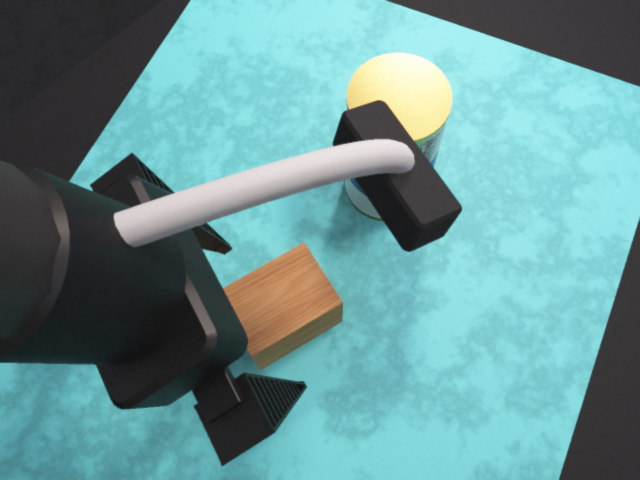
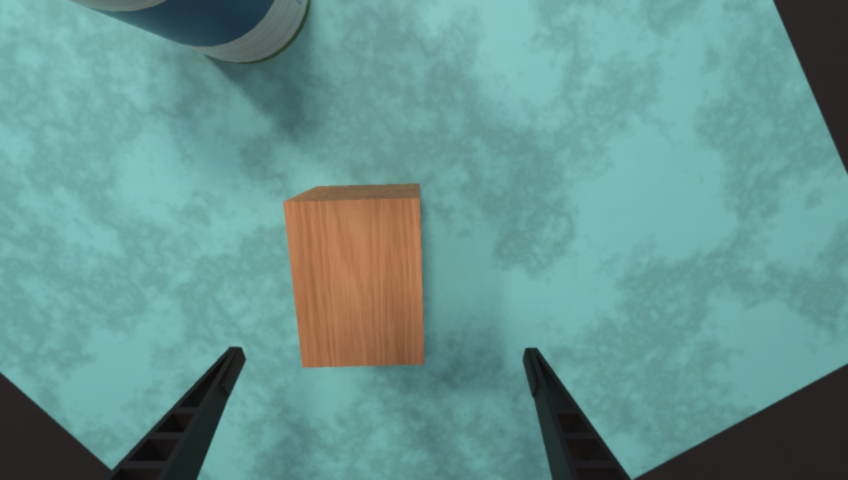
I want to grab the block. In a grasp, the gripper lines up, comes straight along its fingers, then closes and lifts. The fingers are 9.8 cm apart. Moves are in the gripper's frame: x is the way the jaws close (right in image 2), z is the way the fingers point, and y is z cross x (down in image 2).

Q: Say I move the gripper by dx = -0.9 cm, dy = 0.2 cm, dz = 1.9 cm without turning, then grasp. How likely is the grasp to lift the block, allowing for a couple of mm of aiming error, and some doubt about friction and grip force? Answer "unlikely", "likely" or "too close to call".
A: unlikely

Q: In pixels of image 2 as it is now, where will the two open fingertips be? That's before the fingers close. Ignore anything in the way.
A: (239, 317) and (489, 318)
